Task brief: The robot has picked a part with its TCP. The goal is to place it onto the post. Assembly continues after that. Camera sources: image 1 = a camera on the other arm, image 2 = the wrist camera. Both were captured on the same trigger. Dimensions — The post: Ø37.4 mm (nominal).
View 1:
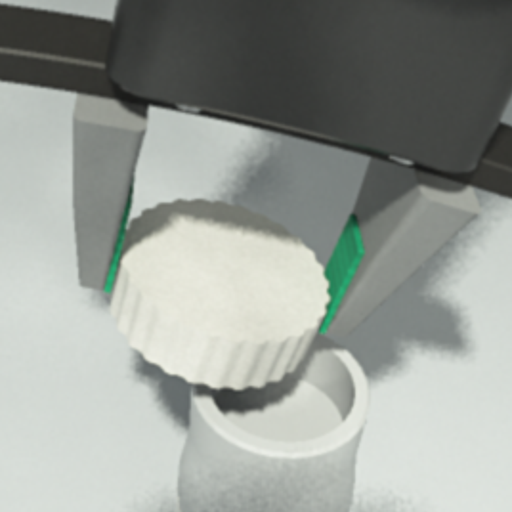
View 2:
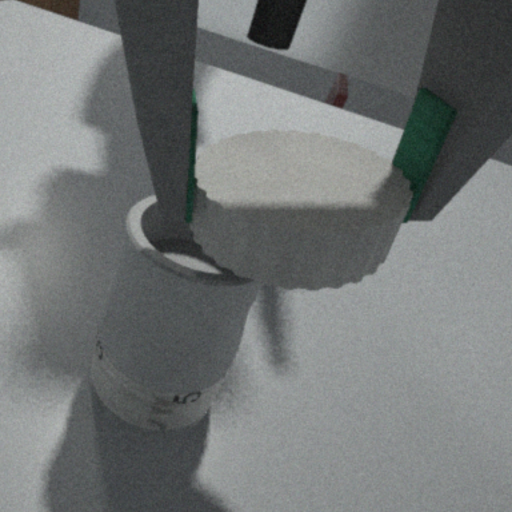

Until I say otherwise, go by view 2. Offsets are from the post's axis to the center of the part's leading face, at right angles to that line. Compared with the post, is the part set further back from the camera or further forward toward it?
Further forward

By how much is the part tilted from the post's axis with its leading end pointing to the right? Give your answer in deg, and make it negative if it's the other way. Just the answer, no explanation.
+12

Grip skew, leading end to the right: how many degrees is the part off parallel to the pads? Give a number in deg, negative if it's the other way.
0

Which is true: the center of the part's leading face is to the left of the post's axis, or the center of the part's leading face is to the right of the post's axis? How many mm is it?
17.3 mm right

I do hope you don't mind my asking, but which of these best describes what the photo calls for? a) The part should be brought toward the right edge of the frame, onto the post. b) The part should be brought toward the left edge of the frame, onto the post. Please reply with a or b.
b

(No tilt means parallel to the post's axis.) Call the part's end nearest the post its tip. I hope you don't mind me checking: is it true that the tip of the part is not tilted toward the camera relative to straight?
Yes

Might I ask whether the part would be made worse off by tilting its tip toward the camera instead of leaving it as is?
No
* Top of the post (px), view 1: (282, 383)
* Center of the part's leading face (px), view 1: (210, 310)
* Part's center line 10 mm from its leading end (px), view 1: (223, 274)
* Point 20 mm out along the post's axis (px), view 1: (293, 312)
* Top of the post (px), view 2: (201, 232)
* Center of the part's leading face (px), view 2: (285, 225)
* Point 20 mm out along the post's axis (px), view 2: (227, 156)
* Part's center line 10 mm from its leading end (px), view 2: (295, 184)
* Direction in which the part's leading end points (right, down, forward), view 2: [0.00, 0.74, 0.67]
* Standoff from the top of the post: 11.3 mm
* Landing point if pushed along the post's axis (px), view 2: (266, 265)
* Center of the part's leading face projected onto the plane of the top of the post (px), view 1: (208, 349)

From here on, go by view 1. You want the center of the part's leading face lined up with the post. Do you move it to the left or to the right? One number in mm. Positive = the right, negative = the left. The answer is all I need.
+16.1

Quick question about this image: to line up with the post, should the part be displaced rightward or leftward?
It should be displaced rightward.
